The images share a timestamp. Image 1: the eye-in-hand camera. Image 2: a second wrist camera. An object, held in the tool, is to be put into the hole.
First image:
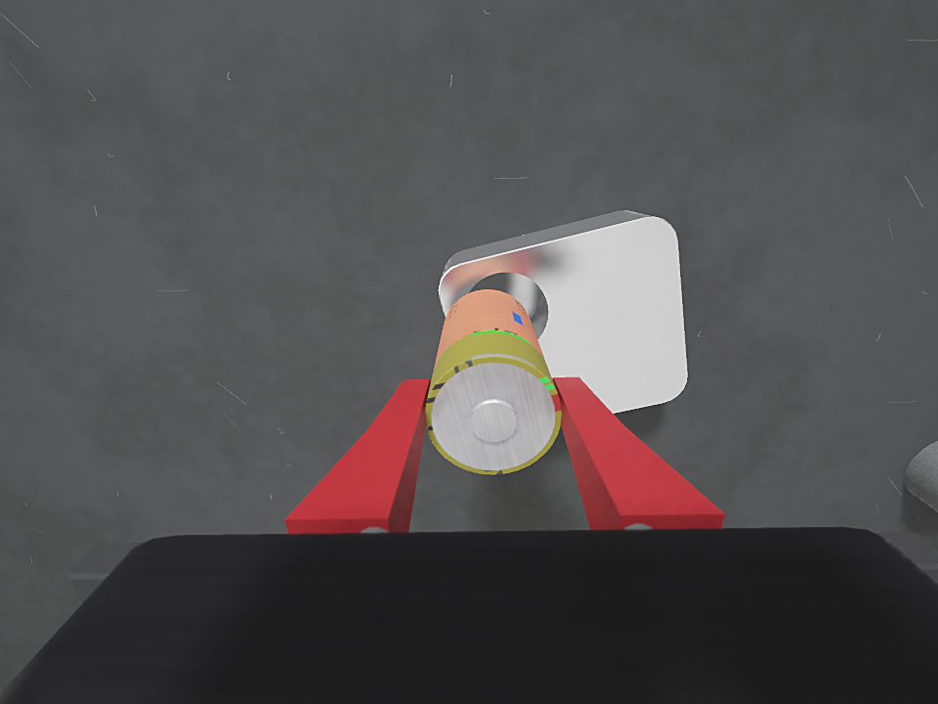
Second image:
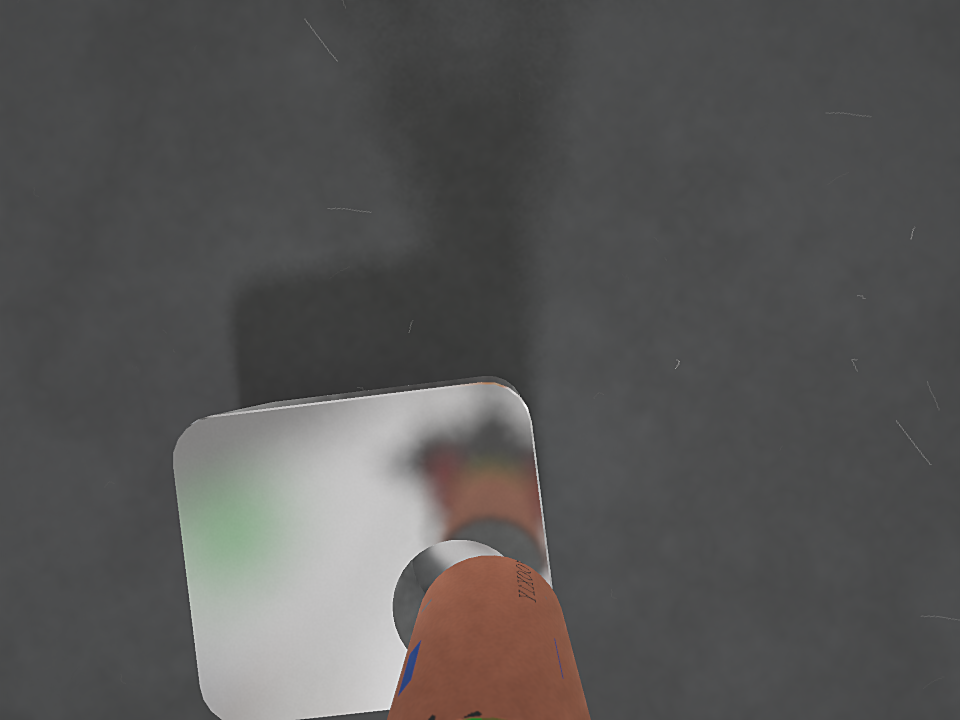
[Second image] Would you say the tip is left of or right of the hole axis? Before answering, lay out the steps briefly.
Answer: Tip at x=490, y=628, hole at x=460, y=607
Gap along the axis ≈ 11.6 mm
Pushed straight in, it lands at x=490, y=599
Its miss has a component of 30.1 px right
Scale that way ≈ 3.99 px/mm
Offset = 30.1 / 3.99 = 7.5 mm
Answer: Right
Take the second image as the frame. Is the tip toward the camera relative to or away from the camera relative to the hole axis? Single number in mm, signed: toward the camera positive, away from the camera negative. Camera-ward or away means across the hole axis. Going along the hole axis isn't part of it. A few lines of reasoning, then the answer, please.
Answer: The second image: tip at x=490, y=628, hole at x=460, y=607
The first image: tip at x=487, y=332, hole at x=505, y=314
Let g be the gap along the axis, d the offset away from the second image's camera, and s the offset to the right in the second image
s ≈ 7.5 mm
In the second image it looks 3.0 mm out along the axis: 0.51 g + 0.86 d - 0.05 s = 3.0
In the first image it looks 5.0 mm out along the axis: 0.31 g - 0.94 d - 0.17 s = 5.0
Solving: g = 11.5 mm, d = -2.9 mm
Answer: 2.9
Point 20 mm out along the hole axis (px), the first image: x=509, y=332
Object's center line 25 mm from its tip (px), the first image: x=489, y=359
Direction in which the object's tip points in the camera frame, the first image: [0.00, -0.37, 0.93]
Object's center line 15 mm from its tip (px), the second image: x=489, y=677
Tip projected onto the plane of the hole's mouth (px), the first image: x=486, y=322
